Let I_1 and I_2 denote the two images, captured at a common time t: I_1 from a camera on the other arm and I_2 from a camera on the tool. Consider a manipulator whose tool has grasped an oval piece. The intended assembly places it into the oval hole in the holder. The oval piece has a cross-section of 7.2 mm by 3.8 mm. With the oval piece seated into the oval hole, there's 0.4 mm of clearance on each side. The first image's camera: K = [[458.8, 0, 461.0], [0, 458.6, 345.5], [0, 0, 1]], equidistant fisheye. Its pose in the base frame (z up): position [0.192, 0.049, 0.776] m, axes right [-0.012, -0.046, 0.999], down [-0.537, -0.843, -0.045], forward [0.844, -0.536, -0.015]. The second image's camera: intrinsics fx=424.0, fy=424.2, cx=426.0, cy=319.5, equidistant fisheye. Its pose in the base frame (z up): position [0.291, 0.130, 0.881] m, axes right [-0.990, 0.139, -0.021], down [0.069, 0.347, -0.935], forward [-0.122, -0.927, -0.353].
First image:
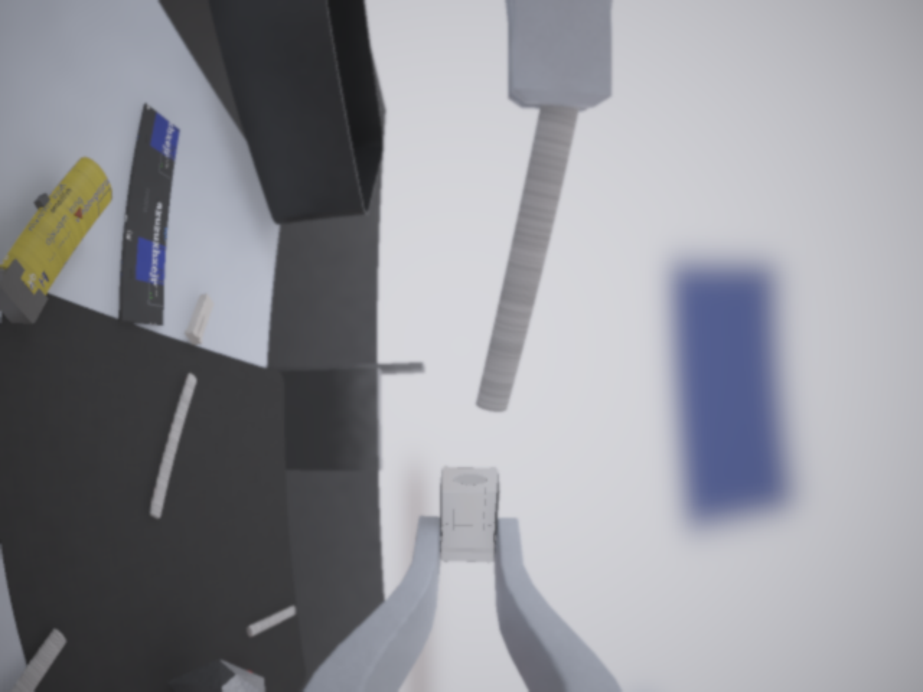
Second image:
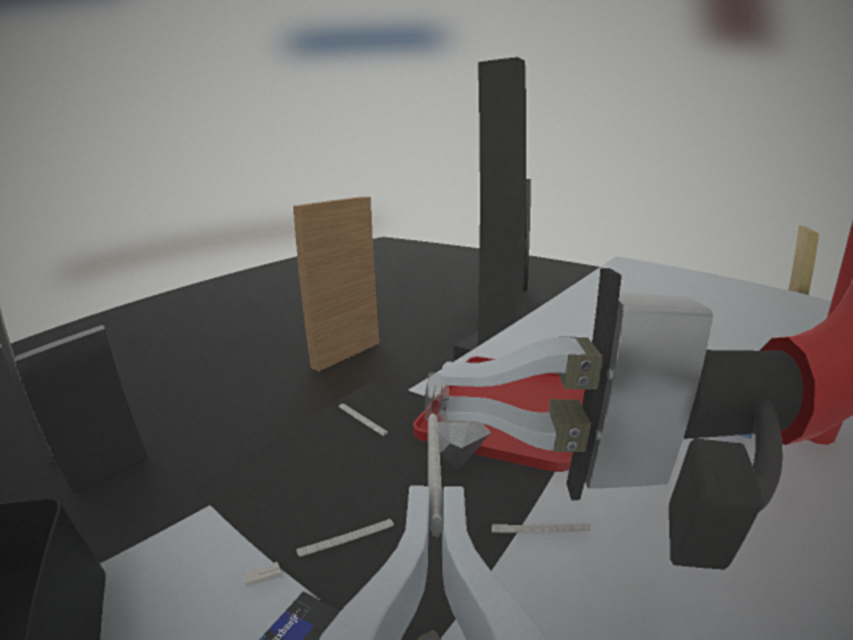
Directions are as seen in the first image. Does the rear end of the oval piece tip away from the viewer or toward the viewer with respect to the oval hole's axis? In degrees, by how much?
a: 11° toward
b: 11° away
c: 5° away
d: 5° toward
d
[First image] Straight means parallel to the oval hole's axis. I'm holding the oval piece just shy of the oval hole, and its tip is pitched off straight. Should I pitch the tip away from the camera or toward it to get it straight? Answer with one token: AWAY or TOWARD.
TOWARD
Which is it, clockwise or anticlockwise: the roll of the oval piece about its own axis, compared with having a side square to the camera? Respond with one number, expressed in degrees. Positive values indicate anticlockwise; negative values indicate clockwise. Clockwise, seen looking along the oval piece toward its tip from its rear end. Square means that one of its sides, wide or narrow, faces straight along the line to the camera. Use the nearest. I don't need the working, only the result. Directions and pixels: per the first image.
9
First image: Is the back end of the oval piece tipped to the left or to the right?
right
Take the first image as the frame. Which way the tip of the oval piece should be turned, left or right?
It should be turned to the right.
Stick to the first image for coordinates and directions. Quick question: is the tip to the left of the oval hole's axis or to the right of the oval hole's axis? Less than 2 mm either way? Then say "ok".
Right
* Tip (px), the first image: (490, 408)
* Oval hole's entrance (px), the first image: (470, 478)
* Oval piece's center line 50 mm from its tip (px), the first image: (544, 178)
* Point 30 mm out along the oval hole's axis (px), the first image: (473, 363)
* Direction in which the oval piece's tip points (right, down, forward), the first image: [-0.18, 0.89, 0.41]
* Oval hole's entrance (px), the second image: (435, 407)
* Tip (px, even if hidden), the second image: (432, 421)
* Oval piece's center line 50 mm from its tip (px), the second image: (434, 479)
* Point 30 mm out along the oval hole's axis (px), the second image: (430, 443)
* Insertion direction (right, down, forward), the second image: [0.09, -0.29, 0.95]
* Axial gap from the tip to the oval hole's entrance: 19 mm
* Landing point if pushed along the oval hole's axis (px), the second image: (436, 399)
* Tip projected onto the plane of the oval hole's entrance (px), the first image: (487, 479)
